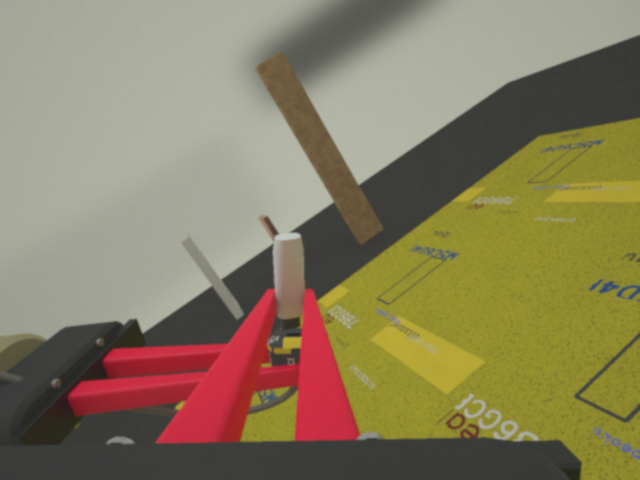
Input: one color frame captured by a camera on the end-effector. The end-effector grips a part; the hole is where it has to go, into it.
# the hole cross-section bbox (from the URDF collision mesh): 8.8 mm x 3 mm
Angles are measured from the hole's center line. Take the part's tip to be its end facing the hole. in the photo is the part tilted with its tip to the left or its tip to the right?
left
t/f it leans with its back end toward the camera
true
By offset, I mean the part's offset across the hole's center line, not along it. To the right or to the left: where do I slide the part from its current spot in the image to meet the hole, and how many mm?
To the right, 1.4 mm
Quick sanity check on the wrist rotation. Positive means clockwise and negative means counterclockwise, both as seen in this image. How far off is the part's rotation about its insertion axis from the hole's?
-25°
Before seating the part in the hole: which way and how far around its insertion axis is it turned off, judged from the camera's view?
counterclockwise 25°
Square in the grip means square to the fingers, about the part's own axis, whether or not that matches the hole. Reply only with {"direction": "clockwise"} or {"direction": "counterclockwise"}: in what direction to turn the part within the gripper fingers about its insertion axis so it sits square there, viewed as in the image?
{"direction": "clockwise"}
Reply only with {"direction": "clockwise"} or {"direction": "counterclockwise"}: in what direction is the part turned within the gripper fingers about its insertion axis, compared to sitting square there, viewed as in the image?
{"direction": "counterclockwise"}
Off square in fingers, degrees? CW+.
-17°
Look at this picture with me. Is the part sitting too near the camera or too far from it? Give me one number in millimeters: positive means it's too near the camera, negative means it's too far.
+11.3 mm
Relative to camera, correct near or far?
Far
